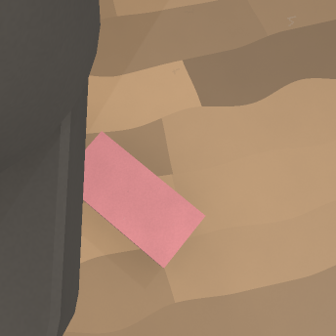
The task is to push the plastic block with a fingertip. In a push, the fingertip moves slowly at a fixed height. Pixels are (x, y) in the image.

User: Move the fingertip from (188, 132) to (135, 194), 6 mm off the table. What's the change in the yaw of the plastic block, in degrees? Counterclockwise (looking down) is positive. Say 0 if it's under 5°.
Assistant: 0
